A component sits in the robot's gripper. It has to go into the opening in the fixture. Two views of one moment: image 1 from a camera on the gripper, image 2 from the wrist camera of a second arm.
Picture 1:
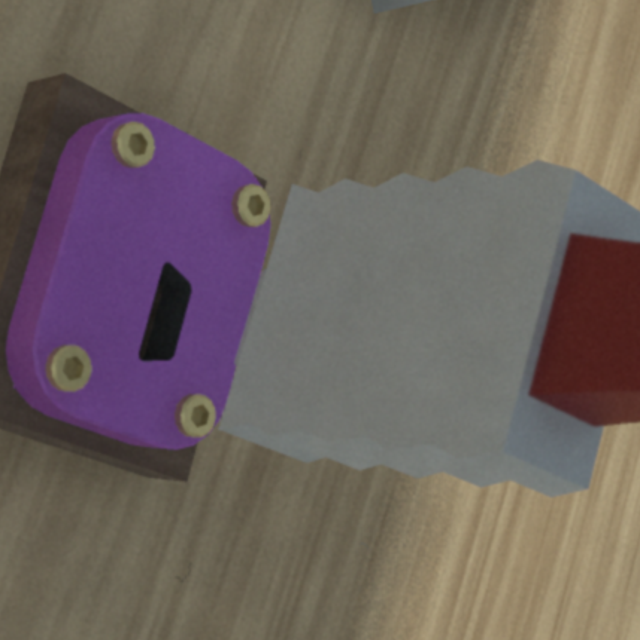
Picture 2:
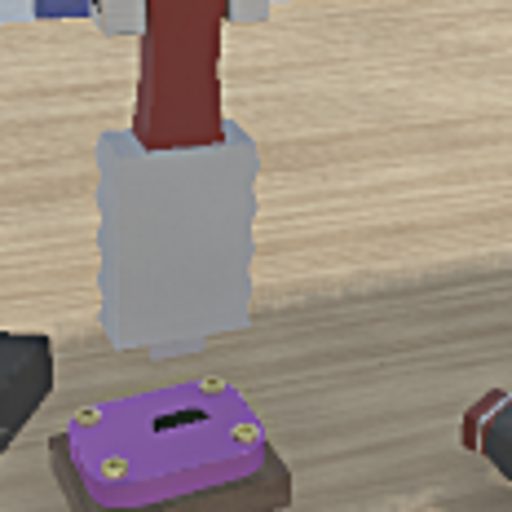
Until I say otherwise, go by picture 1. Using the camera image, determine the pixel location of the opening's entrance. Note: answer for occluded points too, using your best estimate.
[167, 316]
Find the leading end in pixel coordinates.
[262, 323]
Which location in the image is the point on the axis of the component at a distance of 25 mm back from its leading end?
[394, 326]
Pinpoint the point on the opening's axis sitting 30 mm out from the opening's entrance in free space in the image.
[317, 312]
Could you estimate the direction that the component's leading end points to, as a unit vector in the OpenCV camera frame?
[-0.64, -0.02, 0.77]
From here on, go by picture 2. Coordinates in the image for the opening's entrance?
[179, 418]
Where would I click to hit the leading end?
[174, 350]
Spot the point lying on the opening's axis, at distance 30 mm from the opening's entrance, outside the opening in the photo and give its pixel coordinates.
[173, 307]
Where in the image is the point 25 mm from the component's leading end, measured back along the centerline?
[176, 254]
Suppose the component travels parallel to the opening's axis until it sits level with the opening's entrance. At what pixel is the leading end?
[177, 413]
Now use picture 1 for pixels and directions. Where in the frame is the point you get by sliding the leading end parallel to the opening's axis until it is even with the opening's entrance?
[179, 324]
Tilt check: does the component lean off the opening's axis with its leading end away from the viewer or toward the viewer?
Away
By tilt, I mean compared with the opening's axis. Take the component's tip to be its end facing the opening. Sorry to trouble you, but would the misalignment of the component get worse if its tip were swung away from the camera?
Yes
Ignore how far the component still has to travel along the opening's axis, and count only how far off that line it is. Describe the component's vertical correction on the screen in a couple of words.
Move it up
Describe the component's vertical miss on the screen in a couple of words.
Too far down
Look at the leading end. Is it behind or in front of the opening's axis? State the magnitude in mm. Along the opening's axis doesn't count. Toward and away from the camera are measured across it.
2 mm behind
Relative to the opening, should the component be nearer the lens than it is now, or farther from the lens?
Nearer
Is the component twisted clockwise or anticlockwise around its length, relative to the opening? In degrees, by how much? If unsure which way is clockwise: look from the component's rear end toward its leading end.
1° clockwise
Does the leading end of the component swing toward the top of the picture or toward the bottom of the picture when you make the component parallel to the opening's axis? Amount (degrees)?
1° down
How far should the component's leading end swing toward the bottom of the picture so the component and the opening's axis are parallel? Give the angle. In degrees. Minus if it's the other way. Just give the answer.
+1
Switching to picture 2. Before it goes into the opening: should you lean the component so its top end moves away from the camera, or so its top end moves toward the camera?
away
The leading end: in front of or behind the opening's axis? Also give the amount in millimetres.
2 mm behind
